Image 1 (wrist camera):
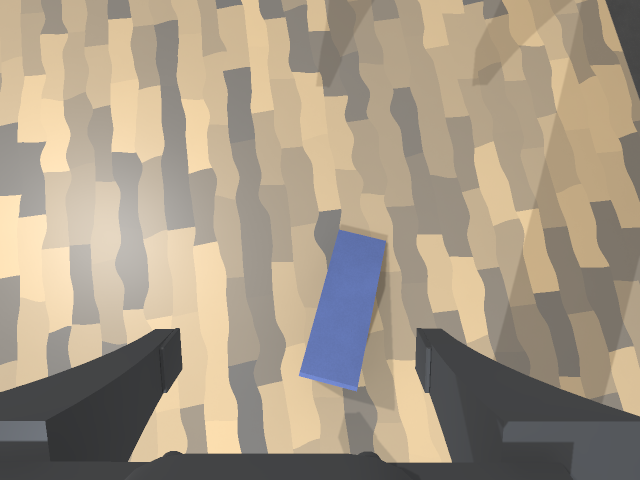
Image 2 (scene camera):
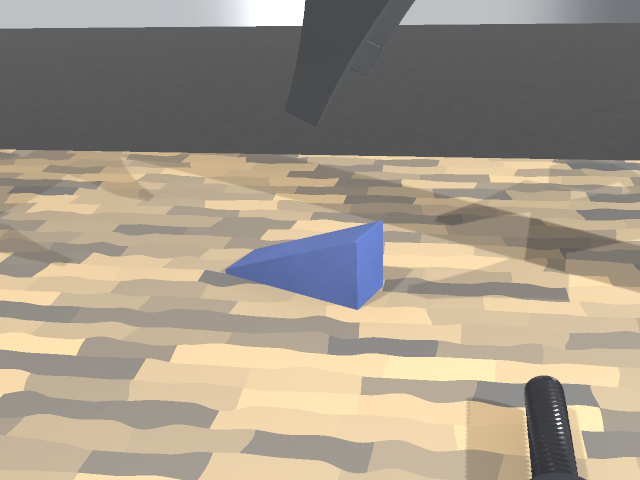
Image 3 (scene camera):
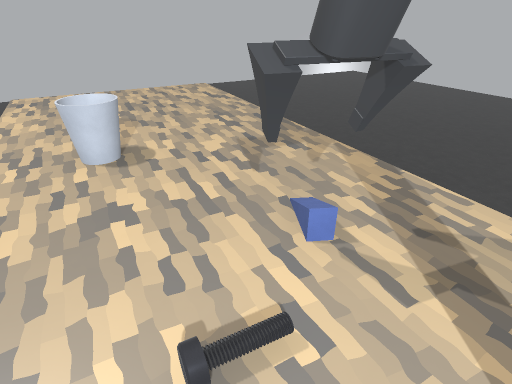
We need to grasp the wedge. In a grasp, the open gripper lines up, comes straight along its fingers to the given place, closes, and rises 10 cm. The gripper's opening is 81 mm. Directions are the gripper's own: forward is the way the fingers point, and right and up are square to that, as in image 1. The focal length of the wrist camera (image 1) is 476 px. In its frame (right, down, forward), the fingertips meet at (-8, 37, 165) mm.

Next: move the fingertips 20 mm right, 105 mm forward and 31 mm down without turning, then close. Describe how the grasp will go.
It's held firmly, and lifts cleanly.

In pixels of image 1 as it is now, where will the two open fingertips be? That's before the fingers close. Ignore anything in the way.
(274, 322) and (415, 322)

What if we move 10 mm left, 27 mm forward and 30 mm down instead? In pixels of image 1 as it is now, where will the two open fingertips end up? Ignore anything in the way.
(181, 389) and (376, 389)

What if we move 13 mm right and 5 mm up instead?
(217, 336) and (452, 335)
